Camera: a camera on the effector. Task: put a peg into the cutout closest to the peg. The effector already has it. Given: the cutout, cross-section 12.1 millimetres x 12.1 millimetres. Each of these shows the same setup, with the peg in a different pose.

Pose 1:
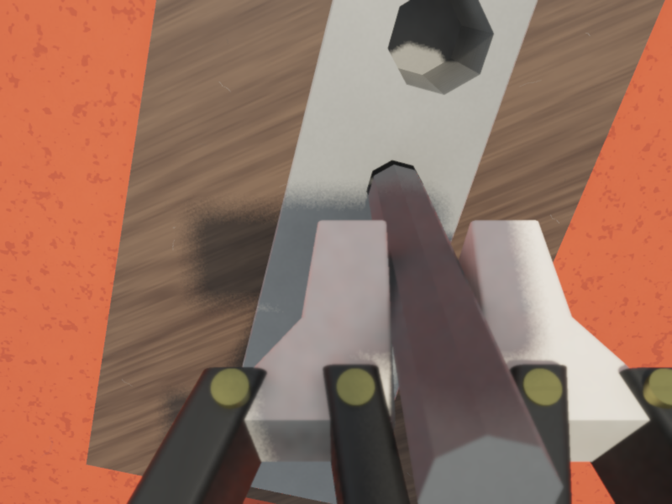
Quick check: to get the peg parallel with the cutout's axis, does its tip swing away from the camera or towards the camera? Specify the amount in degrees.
0.0°

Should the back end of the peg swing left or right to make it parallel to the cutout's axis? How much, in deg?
Right, 0.1°

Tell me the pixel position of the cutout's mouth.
(394, 187)

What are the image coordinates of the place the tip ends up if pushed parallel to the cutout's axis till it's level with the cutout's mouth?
(395, 187)

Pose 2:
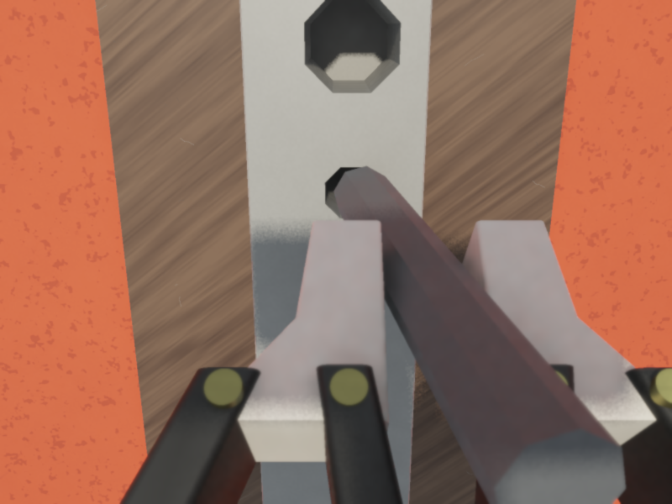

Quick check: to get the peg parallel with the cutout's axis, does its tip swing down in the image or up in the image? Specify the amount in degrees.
Down, 2.6°

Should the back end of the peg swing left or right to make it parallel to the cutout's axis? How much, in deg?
Left, 8.8°

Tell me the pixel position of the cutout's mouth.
(351, 193)

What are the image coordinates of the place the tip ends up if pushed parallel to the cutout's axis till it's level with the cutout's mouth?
(360, 186)
